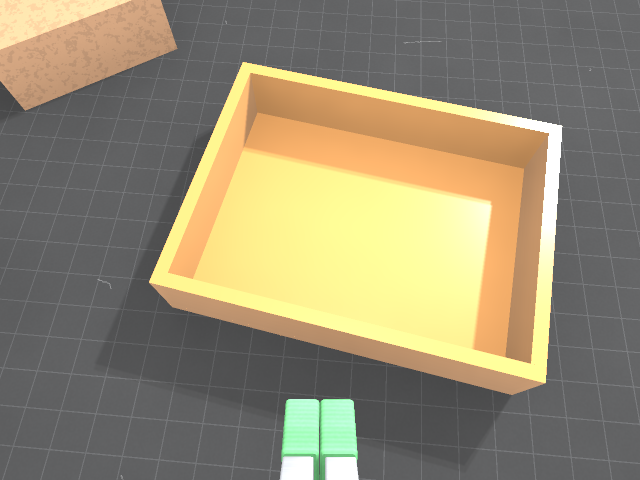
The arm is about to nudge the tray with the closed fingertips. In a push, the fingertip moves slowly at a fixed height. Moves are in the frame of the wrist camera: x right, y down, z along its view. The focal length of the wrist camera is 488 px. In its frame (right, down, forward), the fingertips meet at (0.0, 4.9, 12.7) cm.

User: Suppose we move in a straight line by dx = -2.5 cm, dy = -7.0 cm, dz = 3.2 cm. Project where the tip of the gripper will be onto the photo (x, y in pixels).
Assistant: (242, 177)

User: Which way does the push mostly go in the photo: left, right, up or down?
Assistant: up

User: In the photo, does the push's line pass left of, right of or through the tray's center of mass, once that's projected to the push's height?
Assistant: Left of it

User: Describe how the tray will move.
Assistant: It slides, and turns clockwise by about 40° (seen from above).

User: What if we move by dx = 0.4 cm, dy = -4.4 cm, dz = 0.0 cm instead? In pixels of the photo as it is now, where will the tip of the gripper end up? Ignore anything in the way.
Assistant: (335, 257)
